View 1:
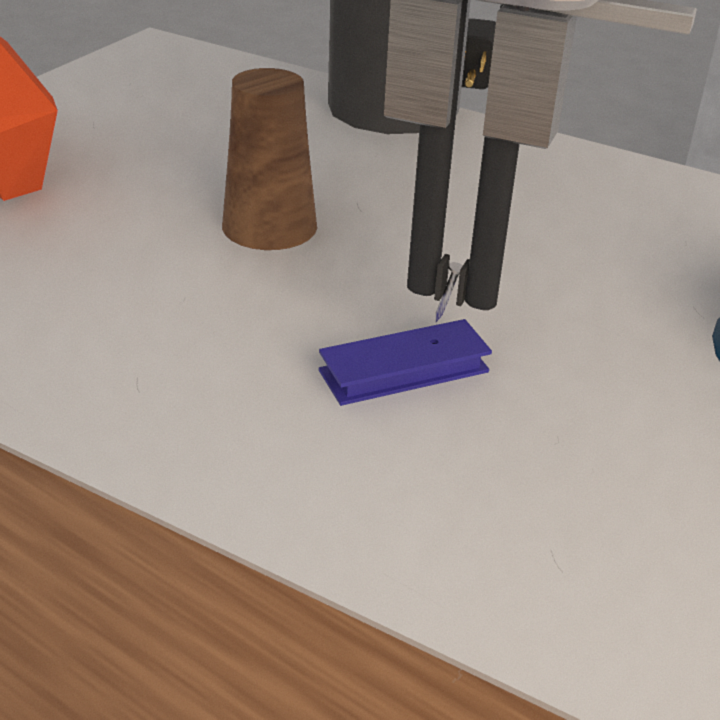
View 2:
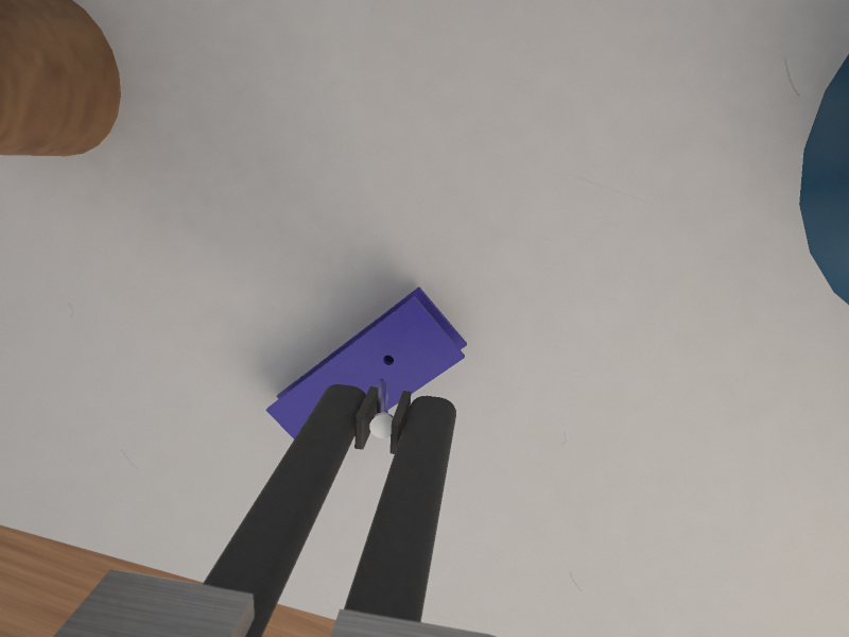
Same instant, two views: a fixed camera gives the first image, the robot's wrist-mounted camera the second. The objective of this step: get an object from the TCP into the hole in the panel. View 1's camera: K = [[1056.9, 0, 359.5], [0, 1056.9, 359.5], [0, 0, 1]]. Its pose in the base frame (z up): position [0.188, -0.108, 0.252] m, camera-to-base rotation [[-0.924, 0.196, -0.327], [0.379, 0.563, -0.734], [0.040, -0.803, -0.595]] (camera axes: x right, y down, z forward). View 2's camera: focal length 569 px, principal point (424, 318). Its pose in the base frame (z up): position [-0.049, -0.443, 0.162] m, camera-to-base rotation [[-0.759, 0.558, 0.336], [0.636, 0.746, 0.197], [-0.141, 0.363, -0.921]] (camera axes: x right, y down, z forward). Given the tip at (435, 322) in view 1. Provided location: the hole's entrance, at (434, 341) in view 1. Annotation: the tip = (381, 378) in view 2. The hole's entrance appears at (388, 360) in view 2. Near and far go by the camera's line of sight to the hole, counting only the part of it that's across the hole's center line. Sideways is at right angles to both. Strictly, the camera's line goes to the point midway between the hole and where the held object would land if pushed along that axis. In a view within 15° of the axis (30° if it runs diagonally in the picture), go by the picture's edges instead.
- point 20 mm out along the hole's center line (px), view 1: (438, 299)
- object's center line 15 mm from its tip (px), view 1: (447, 291)
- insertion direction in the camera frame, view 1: [-0.04, 0.80, 0.60]
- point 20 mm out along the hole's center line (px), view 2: (373, 392)
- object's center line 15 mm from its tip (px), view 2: (382, 403)
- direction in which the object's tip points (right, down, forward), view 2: [-0.09, -0.33, 0.94]
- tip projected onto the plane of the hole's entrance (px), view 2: (388, 363)
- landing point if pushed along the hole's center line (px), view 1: (433, 343)

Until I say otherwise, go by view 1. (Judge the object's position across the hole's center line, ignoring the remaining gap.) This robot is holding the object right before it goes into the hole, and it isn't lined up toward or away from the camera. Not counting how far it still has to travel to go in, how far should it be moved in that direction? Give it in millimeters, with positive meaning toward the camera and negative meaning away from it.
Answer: -1.1 mm

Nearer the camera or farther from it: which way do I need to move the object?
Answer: Farther from it.

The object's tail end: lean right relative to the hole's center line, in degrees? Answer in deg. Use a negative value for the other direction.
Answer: 13

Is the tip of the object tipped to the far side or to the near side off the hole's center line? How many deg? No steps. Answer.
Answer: 1° to the far side

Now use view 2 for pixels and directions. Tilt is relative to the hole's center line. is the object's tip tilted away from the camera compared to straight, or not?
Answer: yes

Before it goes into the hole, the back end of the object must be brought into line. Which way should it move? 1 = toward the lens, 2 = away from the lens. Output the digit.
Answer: 2

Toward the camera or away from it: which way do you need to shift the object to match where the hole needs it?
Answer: Toward
